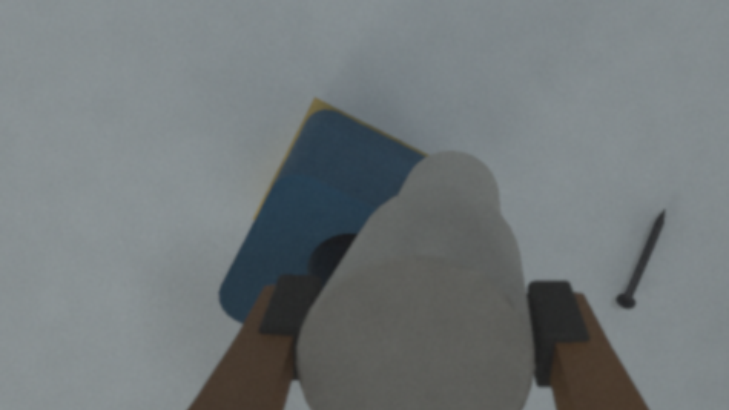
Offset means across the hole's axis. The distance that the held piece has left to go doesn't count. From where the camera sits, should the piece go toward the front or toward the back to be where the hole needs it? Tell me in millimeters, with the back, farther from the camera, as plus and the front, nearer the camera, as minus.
+27.5 mm

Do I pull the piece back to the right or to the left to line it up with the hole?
left

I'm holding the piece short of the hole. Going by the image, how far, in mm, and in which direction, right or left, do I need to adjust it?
23.4 mm, left

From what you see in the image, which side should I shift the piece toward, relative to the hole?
The left

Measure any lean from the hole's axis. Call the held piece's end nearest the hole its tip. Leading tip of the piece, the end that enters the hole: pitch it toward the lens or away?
Toward the lens

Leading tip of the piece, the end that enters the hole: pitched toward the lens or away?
Away

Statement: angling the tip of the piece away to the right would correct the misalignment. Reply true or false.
false

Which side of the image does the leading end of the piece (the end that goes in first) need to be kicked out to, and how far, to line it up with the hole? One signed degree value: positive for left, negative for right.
5°

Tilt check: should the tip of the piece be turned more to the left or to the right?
left
